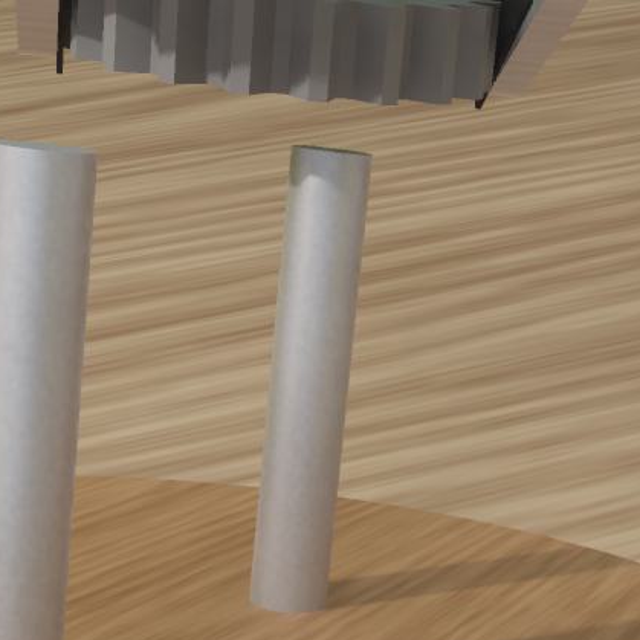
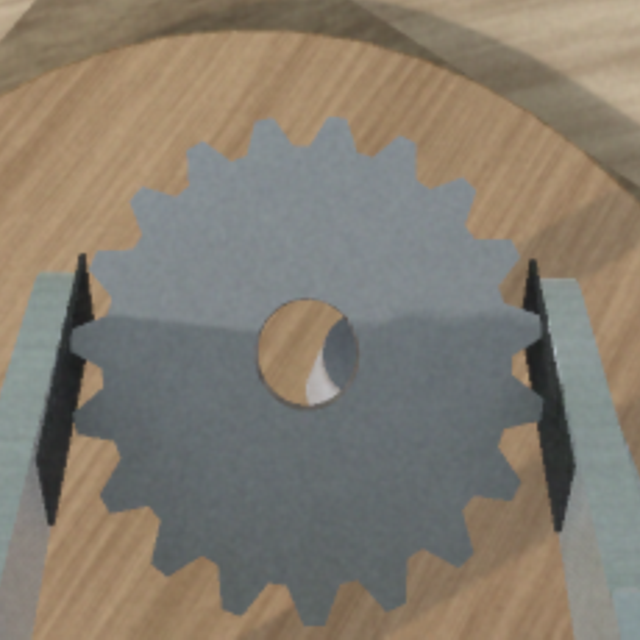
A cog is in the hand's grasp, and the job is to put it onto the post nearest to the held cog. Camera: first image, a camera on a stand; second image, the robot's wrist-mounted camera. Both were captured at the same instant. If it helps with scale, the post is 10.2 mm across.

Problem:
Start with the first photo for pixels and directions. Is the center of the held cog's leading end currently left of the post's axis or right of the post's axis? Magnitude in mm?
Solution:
7.2 mm left
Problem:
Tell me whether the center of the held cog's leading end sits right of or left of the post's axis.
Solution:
left
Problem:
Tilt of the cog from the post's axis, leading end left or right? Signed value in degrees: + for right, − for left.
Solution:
+1
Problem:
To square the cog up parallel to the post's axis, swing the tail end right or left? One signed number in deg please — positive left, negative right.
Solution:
-1
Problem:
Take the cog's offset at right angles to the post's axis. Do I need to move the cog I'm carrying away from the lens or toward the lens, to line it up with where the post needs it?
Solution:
I need to move it away from the lens.
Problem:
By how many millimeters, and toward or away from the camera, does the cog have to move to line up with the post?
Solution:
1.7 mm away from the camera.
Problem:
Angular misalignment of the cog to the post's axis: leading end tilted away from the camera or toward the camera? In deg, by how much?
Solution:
7° away
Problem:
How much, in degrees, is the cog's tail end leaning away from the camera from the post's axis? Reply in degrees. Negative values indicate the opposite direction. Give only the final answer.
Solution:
-7
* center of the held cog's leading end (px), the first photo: (281, 67)
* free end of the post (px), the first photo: (332, 150)
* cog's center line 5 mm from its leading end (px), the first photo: (283, 25)
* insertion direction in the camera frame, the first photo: [-0.12, 0.97, 0.21]
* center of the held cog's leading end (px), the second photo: (307, 351)
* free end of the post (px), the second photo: (363, 354)
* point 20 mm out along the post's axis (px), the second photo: (377, 335)
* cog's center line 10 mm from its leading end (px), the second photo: (307, 353)
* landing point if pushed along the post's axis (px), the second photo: (304, 359)
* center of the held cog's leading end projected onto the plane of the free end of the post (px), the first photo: (274, 143)
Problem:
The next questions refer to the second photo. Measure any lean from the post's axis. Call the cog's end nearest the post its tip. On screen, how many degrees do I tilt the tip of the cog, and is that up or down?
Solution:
7°, down
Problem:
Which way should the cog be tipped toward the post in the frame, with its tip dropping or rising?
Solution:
dropping
